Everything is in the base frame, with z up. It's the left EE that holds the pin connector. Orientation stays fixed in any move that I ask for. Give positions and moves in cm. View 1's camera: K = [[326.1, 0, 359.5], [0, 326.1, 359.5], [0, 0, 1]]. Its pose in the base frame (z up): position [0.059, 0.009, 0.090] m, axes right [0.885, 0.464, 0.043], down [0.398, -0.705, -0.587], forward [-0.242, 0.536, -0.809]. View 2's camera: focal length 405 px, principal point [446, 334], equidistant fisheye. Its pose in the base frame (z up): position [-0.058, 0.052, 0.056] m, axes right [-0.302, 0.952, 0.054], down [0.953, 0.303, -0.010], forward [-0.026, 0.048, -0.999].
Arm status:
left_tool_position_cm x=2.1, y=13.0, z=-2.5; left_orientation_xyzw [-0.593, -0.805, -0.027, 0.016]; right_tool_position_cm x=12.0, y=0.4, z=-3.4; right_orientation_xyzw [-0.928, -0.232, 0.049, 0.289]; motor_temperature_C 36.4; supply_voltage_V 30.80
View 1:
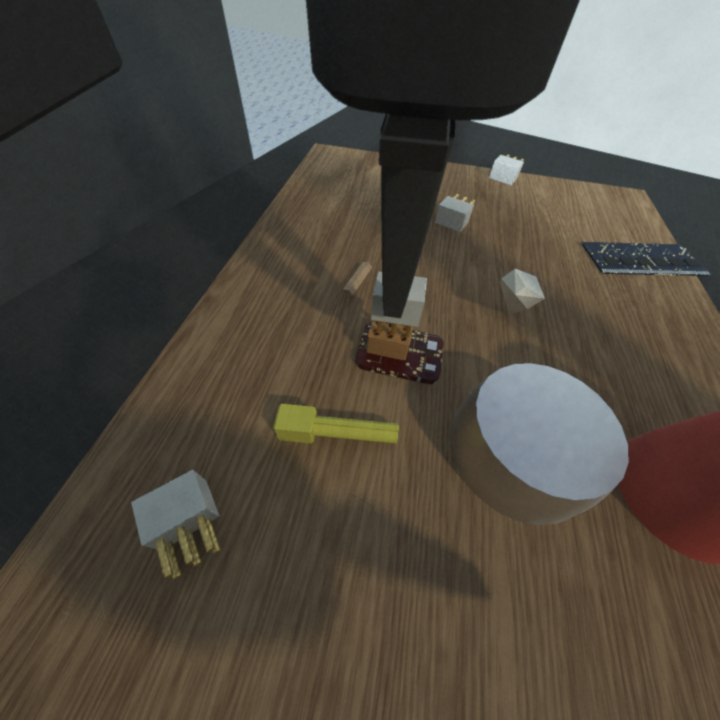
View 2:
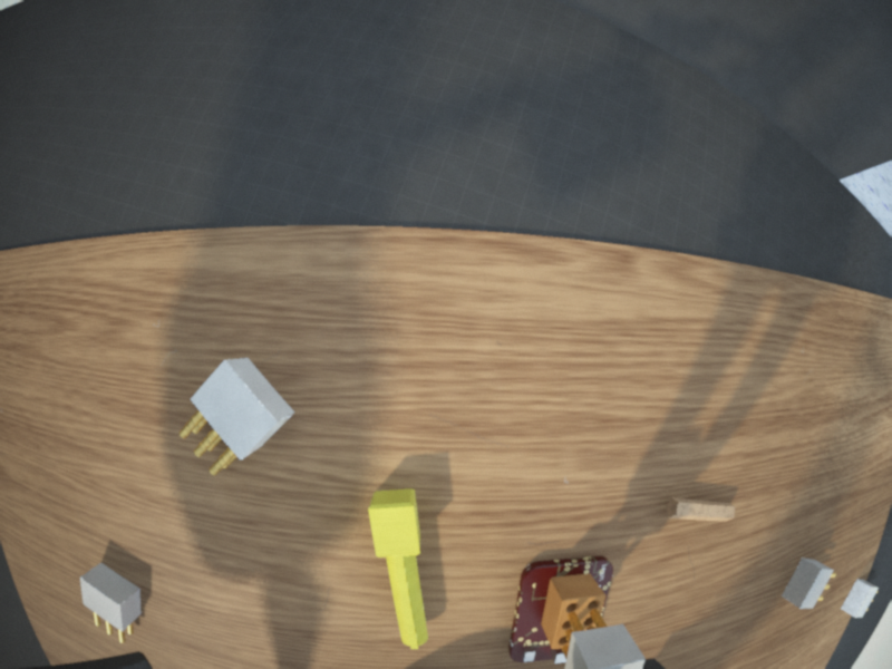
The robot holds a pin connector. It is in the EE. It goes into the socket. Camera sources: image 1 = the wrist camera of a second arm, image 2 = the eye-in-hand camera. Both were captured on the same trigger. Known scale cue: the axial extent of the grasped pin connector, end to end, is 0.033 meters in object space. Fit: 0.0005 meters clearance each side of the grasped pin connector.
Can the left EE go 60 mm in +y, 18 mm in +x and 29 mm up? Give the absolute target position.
x=3.9, y=19.0, z=0.4

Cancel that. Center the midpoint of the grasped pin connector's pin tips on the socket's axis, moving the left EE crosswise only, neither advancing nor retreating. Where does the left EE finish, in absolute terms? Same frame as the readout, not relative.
x=1.9, y=13.0, z=-2.5
